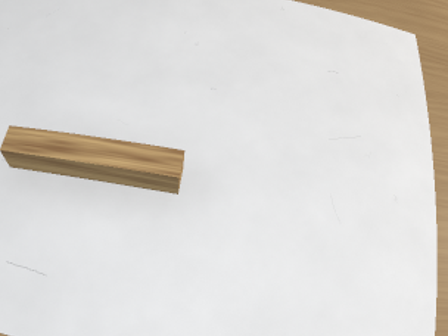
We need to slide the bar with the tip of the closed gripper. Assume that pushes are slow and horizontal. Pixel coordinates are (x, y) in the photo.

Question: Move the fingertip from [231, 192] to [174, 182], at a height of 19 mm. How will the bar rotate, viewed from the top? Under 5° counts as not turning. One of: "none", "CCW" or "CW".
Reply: none
